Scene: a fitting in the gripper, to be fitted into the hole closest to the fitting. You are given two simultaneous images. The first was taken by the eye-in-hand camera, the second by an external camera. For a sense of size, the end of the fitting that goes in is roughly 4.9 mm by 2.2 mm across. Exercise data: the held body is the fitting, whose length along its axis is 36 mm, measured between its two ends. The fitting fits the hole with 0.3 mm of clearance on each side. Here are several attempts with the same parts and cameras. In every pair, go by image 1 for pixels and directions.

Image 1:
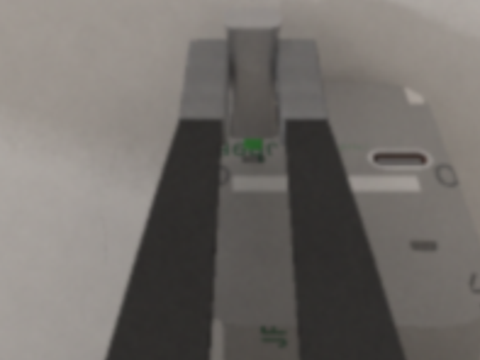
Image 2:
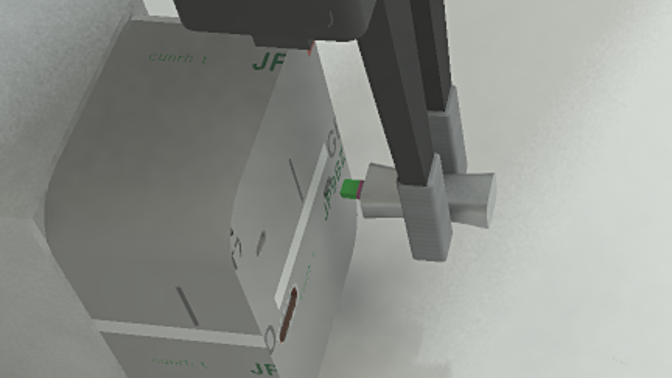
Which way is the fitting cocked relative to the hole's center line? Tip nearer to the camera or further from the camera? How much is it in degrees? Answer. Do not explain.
0 degrees

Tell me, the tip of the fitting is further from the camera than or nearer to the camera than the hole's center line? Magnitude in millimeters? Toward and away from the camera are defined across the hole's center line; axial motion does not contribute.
0 mm

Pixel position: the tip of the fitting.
[253, 147]

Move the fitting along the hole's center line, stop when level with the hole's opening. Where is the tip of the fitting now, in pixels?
[253, 159]

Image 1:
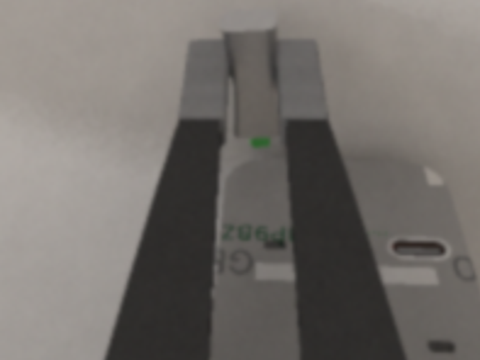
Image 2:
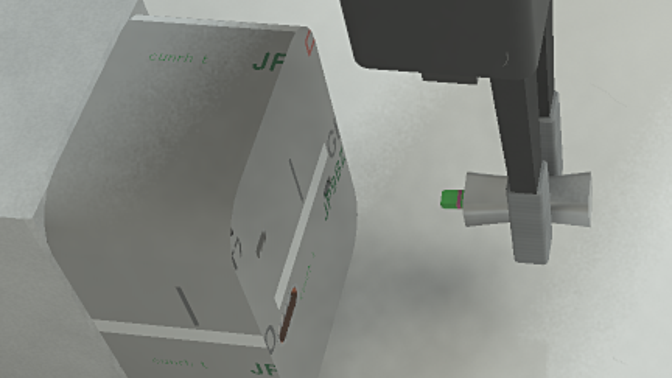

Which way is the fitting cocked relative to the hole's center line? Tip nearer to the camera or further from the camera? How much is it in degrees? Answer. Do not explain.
further, 2 degrees

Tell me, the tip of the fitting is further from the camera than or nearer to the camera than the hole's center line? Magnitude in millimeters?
further, 6 mm

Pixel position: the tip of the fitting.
[260, 145]

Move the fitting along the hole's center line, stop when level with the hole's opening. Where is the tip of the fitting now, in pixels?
[260, 225]

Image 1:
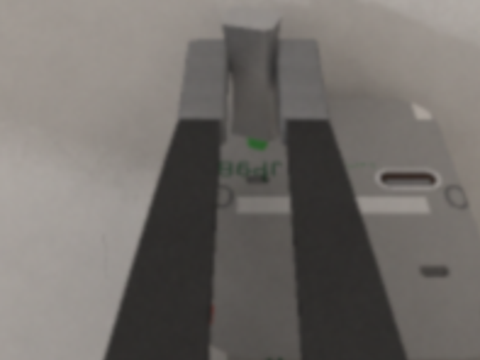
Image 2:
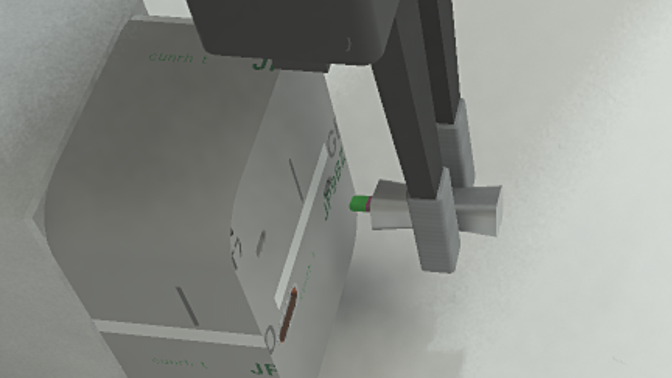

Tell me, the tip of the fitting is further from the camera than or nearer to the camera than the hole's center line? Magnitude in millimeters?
further, 6 mm

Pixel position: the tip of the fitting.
[257, 147]

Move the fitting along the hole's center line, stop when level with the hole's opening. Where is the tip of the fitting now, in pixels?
[257, 163]
